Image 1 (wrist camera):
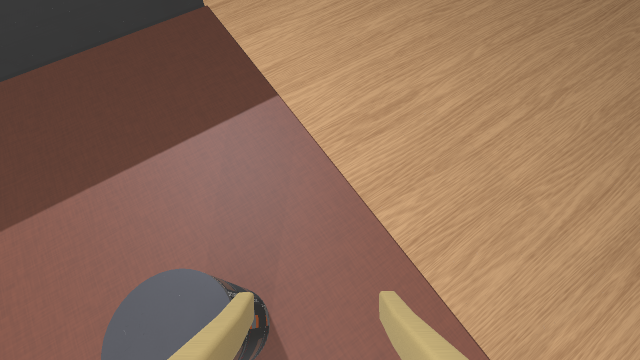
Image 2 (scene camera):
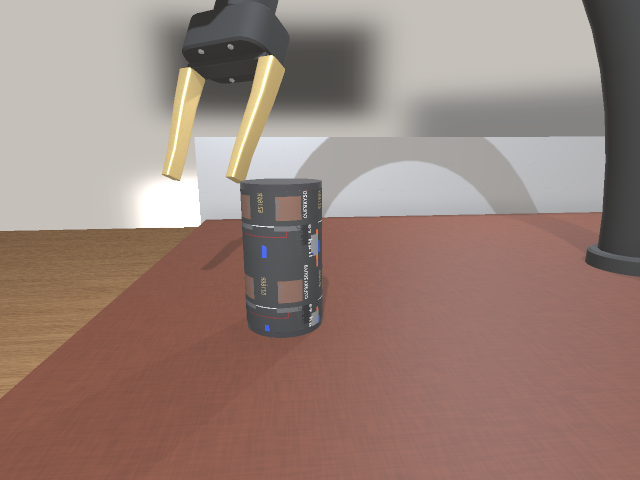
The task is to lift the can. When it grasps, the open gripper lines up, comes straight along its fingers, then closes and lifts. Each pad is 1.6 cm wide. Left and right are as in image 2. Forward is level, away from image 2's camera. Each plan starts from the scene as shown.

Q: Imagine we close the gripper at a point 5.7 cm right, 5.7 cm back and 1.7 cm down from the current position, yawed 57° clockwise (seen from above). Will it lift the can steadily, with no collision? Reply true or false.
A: false

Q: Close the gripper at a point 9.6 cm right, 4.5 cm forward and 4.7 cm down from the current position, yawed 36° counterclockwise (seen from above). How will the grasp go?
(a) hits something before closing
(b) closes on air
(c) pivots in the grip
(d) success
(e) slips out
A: b

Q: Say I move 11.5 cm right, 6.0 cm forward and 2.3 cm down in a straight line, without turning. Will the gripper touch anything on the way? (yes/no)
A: yes
